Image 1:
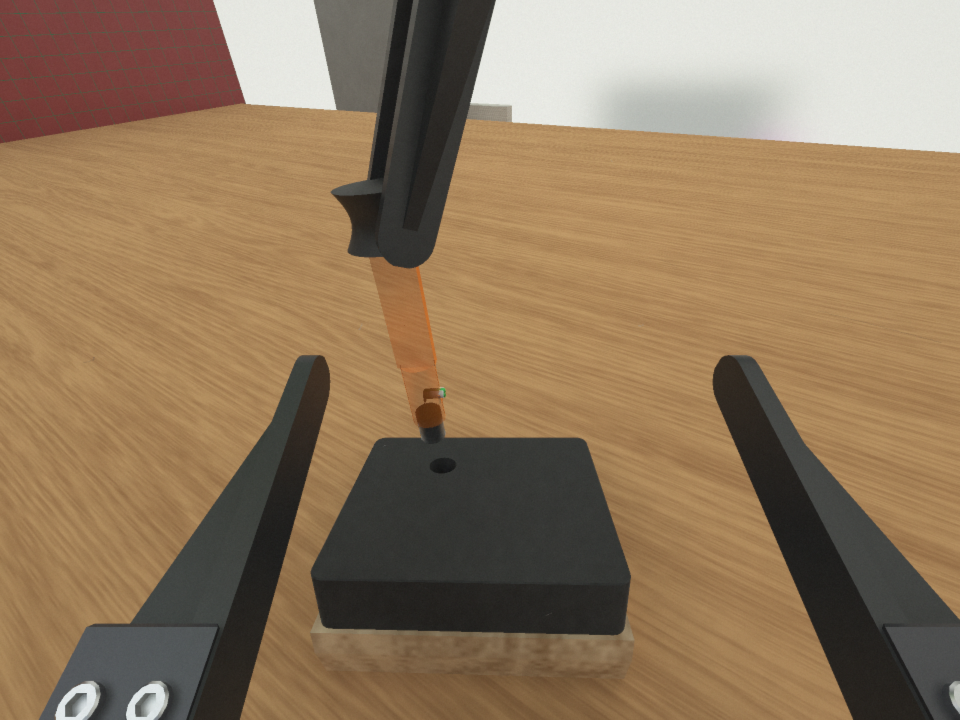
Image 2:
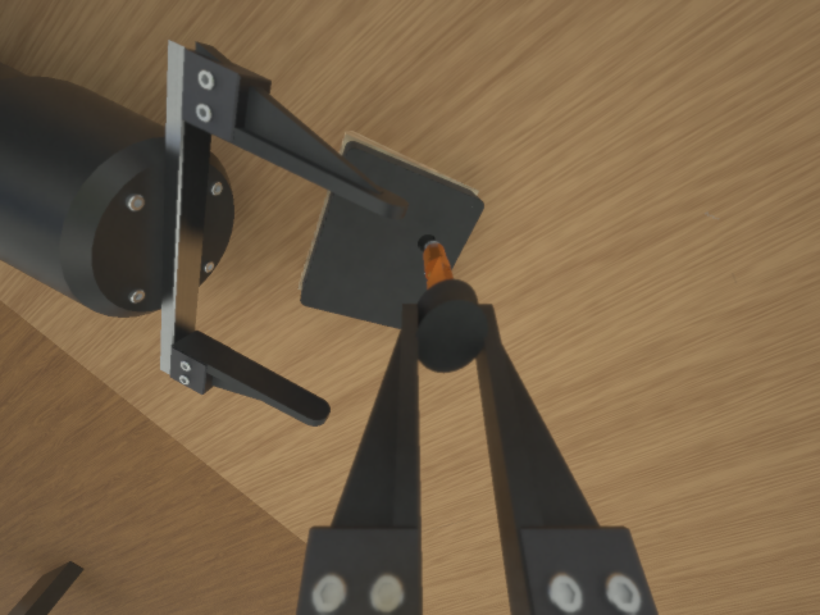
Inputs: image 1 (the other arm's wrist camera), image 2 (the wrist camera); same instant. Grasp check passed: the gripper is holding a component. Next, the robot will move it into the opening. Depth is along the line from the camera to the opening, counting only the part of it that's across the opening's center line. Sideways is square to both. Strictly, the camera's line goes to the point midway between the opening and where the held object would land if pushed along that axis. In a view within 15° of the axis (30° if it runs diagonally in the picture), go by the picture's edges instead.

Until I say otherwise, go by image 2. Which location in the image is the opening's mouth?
(427, 243)

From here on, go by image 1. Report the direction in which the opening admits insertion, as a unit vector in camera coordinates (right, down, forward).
[0.03, 0.93, 0.36]

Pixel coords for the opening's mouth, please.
(442, 465)

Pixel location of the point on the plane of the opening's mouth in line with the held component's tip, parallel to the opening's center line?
(435, 467)

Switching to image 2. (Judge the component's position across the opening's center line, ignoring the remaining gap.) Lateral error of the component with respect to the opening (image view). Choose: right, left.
Right

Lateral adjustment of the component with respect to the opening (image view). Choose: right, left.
Left

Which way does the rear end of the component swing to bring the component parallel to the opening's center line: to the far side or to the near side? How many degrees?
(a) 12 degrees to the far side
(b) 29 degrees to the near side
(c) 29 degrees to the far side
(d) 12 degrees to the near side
a

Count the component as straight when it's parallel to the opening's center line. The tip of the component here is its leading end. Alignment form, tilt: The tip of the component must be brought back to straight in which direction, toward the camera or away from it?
The tip must be brought back 12° toward the camera.

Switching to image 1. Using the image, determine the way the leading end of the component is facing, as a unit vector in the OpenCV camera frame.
[0.11, 0.83, 0.55]

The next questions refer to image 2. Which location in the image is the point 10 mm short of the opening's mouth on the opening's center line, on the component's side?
(432, 253)

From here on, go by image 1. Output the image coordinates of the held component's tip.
(433, 435)

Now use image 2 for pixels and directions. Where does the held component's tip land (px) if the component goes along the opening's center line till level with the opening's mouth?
(427, 238)

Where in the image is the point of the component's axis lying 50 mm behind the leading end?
(443, 299)

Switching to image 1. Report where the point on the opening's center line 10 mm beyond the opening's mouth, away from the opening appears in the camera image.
(440, 437)

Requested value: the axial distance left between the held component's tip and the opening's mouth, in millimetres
11.1 mm

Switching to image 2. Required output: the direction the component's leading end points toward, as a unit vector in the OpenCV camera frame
[0.00, -0.43, 0.91]

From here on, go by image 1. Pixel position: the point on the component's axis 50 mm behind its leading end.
(398, 280)

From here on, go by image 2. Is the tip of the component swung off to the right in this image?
Yes.

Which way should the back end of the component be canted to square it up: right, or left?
It should be canted right.

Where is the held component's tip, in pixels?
(432, 249)

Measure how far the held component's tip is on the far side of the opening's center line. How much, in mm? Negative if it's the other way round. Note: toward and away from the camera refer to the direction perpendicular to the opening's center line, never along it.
-2.0

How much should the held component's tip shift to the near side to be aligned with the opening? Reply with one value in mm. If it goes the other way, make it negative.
-2.0
